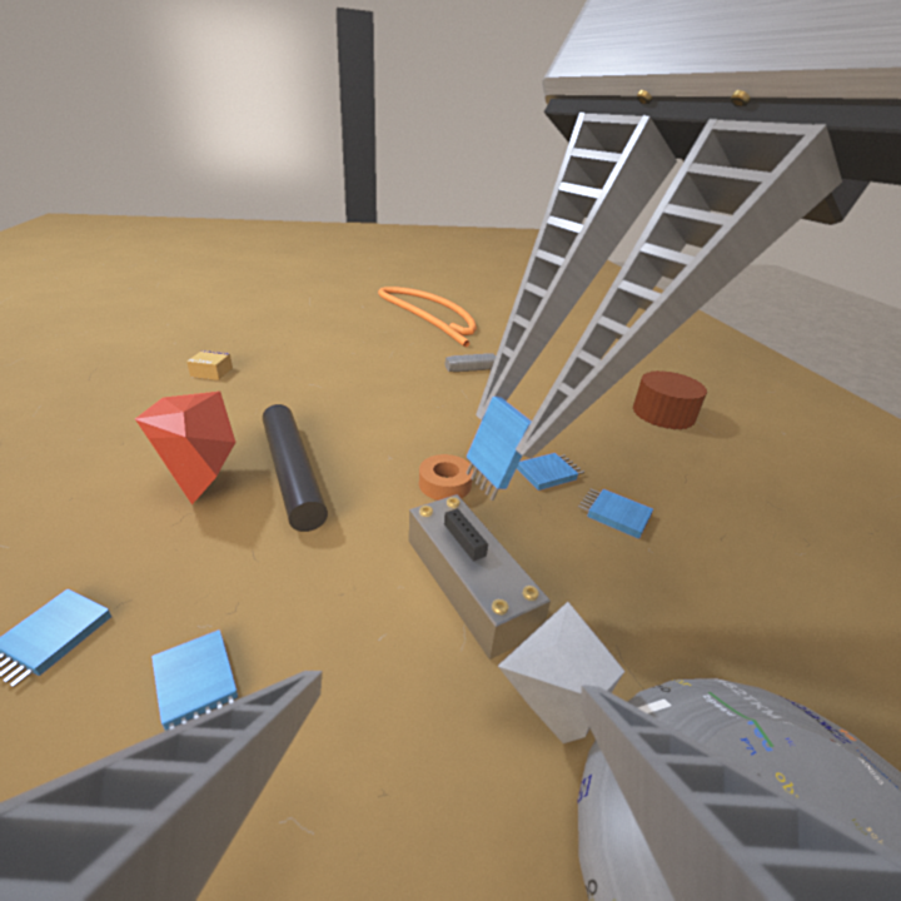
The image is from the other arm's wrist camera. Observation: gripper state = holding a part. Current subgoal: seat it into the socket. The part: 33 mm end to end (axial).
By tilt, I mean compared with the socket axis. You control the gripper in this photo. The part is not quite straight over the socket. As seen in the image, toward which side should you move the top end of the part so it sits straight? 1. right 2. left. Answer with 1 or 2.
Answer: 2
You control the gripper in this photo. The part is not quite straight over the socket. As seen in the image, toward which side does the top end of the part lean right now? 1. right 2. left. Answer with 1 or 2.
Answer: 1
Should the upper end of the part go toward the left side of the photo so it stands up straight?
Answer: Yes
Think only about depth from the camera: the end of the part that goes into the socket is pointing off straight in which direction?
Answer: Toward the camera
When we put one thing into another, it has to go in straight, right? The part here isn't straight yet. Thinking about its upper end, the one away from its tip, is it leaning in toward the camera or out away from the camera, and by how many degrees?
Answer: Out away from the camera, 12 degrees.
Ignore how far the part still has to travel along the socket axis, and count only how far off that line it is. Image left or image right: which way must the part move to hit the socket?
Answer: Image left
